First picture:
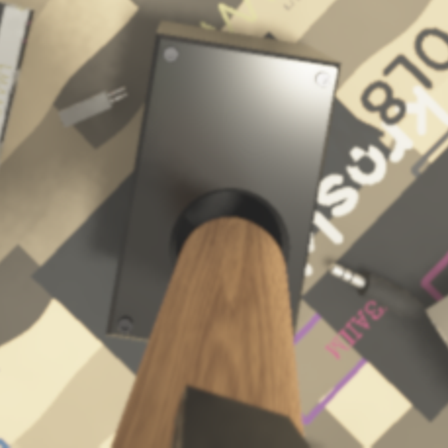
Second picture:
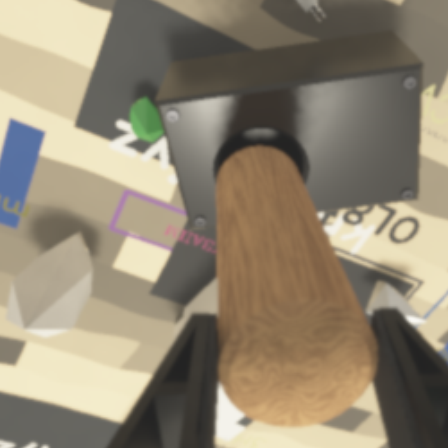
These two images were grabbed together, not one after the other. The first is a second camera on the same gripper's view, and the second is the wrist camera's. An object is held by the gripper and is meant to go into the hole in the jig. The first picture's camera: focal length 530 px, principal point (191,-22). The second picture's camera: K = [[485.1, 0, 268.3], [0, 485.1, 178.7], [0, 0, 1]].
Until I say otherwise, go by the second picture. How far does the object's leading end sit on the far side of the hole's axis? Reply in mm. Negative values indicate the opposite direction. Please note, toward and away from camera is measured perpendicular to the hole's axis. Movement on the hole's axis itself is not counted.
+0.1
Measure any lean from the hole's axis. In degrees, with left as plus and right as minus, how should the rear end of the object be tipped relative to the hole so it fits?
+4°
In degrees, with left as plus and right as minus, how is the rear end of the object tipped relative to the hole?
-4°
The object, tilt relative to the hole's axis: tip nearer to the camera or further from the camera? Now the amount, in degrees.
10 degrees further
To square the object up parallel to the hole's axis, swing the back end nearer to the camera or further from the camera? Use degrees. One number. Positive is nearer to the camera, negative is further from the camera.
-10
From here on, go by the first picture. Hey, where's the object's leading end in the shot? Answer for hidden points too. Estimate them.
(232,270)
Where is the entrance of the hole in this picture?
(229,248)
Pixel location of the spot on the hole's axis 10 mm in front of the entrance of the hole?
(232,266)
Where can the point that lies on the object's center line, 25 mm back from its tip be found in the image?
(226,315)
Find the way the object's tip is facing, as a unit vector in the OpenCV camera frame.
[0.13, 0.11, 0.99]
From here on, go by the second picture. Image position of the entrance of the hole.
(261,170)
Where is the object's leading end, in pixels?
(258,184)
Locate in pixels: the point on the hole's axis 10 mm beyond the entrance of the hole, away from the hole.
(262,184)
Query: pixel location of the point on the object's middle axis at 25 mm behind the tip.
(264,213)
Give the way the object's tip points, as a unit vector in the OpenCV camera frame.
[-0.11, -0.36, 0.93]
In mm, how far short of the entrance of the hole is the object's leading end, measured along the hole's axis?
9.9 mm
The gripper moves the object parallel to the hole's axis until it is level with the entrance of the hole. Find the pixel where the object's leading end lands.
(257,170)
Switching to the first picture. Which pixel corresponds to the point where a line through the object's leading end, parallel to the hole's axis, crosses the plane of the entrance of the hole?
(228,252)
